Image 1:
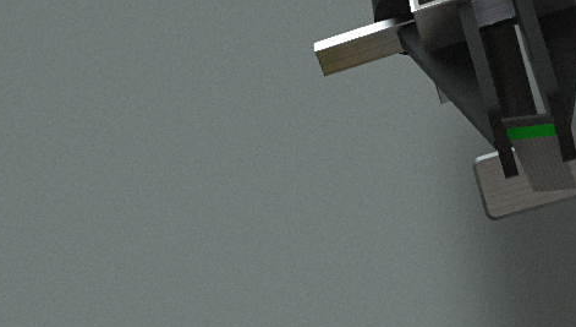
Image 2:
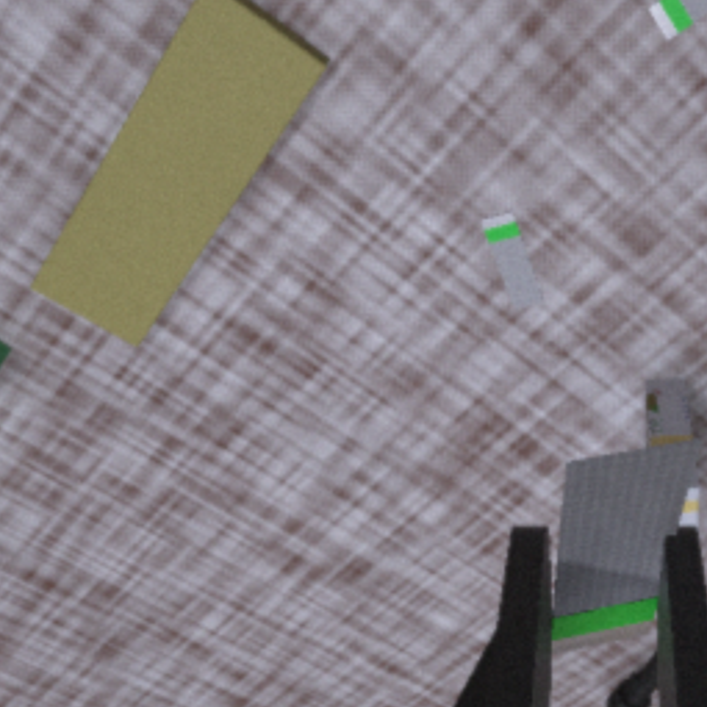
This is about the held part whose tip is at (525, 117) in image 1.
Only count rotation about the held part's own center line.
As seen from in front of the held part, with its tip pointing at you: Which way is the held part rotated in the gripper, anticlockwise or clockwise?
Clockwise

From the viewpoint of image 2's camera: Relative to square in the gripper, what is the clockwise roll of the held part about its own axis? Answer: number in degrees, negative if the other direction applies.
-15
